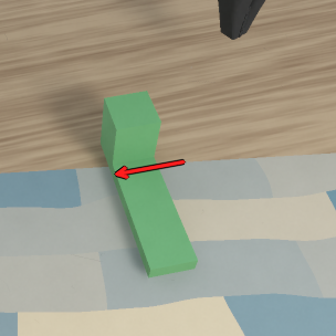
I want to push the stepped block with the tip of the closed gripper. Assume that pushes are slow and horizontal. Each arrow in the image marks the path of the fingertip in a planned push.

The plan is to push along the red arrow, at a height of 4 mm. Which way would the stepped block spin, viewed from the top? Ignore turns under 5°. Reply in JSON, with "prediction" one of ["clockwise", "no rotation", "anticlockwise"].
{"prediction": "anticlockwise"}
